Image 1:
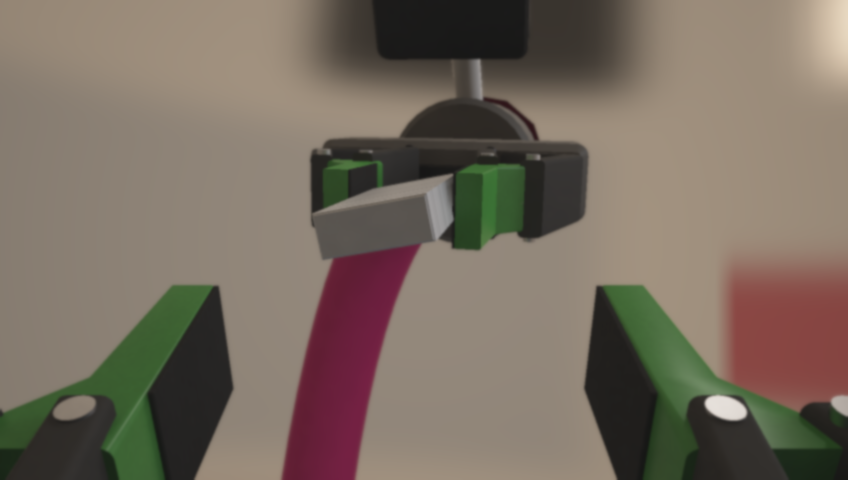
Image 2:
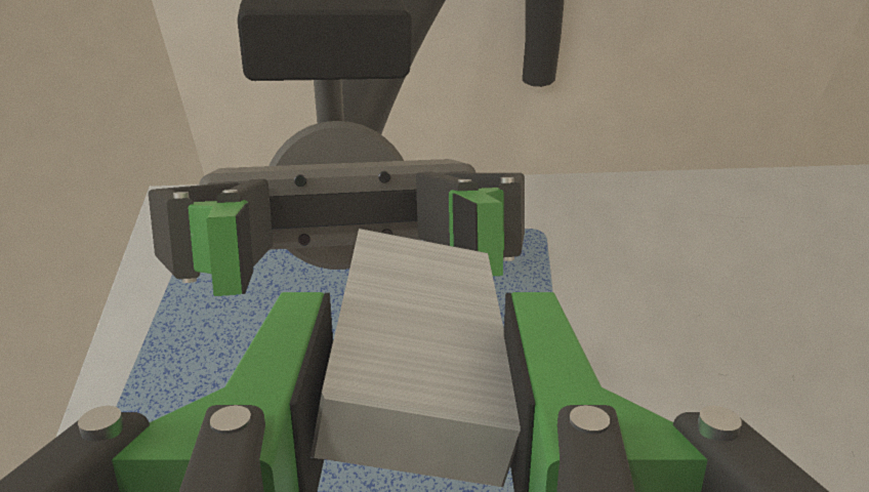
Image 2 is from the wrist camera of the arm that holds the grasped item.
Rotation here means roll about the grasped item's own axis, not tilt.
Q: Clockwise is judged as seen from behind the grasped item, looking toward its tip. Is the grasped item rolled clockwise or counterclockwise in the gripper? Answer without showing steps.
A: Clockwise
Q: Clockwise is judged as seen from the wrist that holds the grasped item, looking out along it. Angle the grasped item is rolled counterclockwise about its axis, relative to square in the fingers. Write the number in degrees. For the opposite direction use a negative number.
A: -12
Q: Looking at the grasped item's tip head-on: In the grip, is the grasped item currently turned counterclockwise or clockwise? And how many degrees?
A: Counterclockwise, 12 deg
